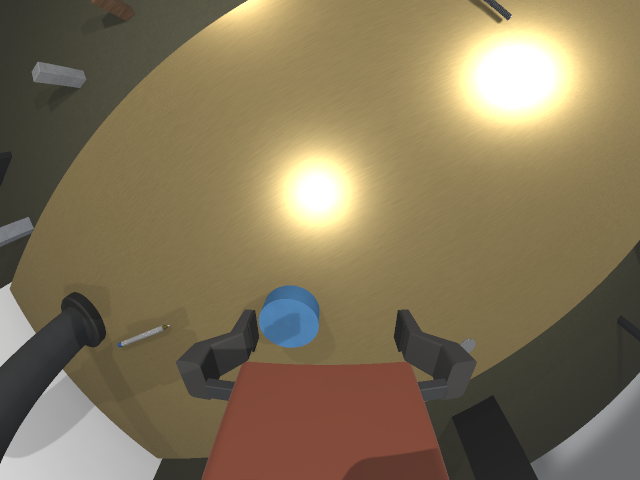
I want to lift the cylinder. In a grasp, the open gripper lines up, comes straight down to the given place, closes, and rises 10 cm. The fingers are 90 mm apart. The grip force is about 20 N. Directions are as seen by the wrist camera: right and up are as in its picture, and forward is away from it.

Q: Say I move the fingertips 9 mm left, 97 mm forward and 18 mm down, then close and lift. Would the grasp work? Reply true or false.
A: false

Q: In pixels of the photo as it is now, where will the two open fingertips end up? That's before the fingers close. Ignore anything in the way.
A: [270, 311] and [360, 312]

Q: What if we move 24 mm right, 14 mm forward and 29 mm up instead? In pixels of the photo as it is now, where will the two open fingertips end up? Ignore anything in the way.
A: [295, 278] and [424, 277]

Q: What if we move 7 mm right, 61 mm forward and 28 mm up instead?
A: [280, 271] and [385, 270]
